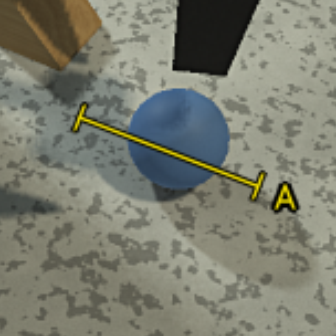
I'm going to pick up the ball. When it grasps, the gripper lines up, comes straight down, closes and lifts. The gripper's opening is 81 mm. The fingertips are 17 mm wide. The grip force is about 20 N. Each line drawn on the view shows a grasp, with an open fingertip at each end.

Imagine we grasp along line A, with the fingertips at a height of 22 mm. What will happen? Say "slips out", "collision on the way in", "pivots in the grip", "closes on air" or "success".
success
